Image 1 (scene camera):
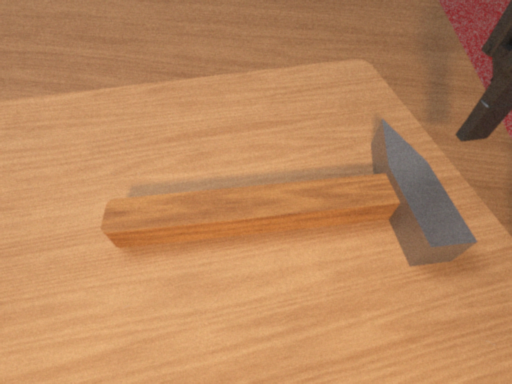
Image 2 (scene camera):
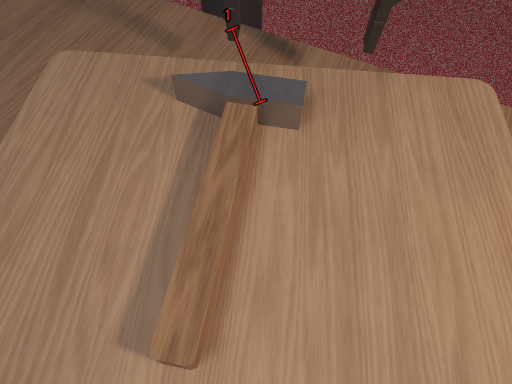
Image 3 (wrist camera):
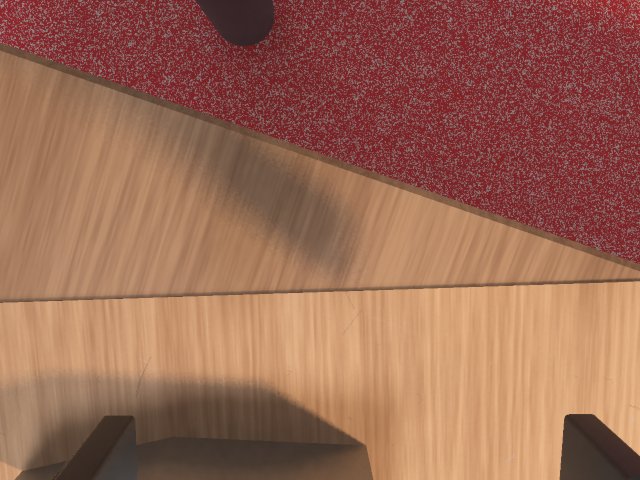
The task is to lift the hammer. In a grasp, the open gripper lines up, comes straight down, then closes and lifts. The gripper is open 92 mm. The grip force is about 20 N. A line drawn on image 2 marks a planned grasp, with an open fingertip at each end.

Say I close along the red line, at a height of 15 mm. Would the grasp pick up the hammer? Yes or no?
No
